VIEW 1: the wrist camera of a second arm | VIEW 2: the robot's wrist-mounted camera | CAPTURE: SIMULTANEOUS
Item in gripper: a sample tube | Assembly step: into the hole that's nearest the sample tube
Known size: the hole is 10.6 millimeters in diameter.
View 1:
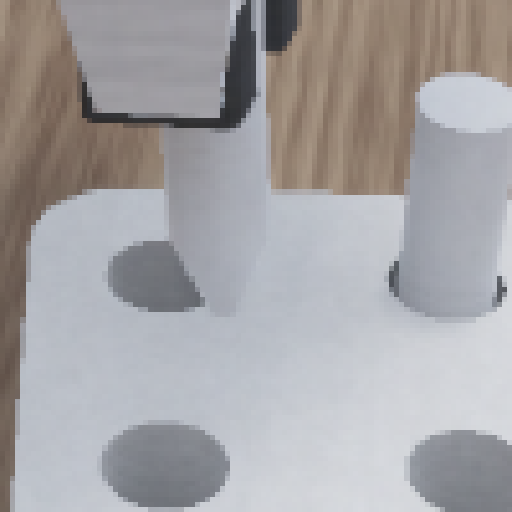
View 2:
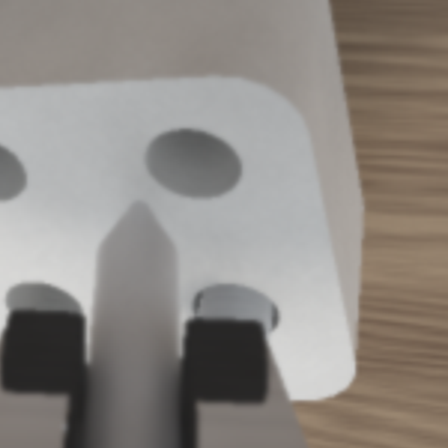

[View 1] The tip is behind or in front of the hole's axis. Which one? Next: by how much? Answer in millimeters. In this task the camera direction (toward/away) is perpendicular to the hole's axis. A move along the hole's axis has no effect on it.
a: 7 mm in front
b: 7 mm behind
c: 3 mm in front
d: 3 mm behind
a

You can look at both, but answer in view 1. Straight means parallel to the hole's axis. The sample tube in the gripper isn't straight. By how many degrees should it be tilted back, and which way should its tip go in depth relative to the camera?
11°, tip away from the camera

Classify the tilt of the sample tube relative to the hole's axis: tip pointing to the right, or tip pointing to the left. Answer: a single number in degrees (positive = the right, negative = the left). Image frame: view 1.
5

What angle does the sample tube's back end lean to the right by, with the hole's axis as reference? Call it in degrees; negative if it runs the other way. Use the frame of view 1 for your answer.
-5
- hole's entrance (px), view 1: (165, 275)
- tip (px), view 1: (223, 312)
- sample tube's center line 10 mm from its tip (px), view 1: (218, 209)
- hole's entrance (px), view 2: (192, 164)
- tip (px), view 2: (139, 208)
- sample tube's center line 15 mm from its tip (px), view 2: (135, 308)
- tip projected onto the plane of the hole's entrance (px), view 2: (141, 197)
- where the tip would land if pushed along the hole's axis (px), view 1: (223, 326)
